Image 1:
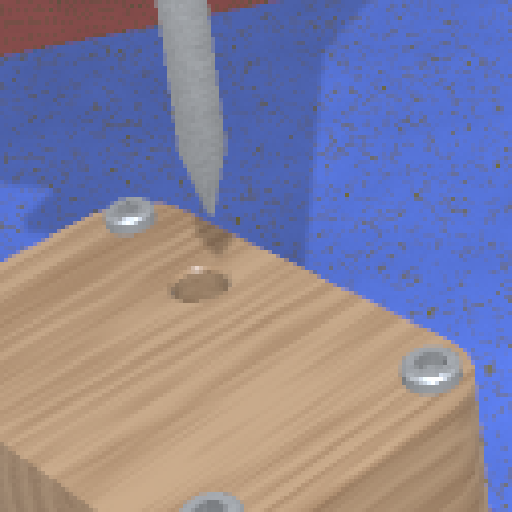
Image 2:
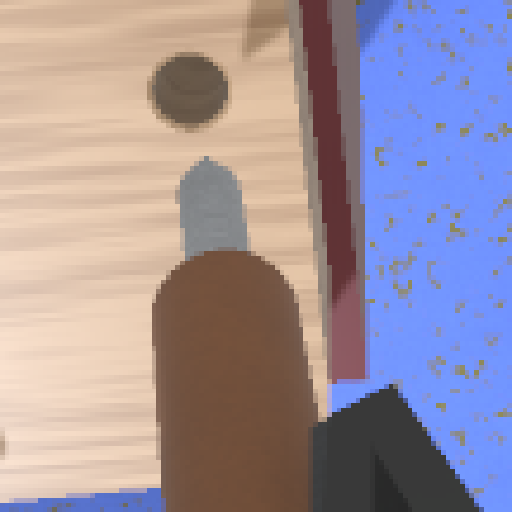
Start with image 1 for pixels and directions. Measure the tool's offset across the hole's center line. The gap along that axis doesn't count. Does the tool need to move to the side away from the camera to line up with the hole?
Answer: Yes
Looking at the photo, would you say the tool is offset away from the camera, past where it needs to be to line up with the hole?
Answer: No
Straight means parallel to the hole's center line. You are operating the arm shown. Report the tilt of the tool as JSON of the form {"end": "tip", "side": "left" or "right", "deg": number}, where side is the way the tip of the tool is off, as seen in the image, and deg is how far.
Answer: {"end": "tip", "side": "left", "deg": 3}
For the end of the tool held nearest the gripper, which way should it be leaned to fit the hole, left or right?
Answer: left
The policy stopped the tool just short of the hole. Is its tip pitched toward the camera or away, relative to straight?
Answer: Its tip is pitched toward the camera.
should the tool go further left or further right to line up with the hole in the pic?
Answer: further left
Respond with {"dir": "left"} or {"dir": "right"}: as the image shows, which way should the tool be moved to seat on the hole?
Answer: {"dir": "left"}
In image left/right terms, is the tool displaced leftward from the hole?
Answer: No
